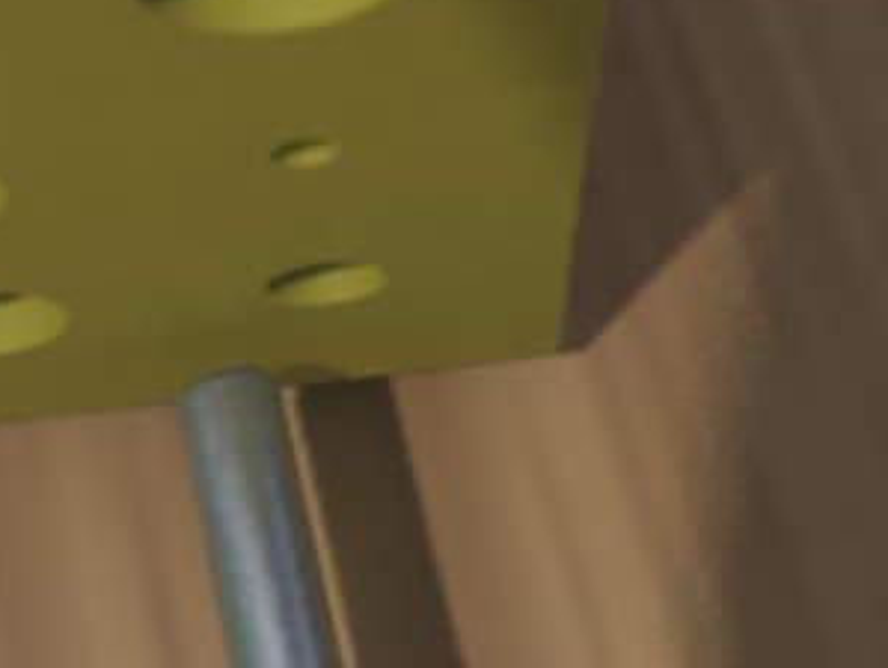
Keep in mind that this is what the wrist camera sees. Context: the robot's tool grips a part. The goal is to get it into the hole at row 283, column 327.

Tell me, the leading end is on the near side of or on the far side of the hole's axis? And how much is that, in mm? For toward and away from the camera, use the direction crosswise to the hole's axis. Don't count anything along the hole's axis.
7.2 mm to the far side

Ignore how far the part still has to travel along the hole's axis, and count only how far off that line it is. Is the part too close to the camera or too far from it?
Too far

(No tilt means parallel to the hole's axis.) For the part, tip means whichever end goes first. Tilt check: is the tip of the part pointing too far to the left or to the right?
left

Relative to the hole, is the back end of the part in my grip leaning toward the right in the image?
Yes

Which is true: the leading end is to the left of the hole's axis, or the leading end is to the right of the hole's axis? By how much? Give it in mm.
6.4 mm left

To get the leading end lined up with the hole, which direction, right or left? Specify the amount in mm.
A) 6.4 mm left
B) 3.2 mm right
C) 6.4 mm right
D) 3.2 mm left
C
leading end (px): [224, 381]
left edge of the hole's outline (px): [268, 289]
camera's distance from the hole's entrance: 12.7 cm
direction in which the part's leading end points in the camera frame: [-0.26, -0.83, 0.50]
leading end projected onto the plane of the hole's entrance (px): [221, 332]
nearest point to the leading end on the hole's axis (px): [331, 334]
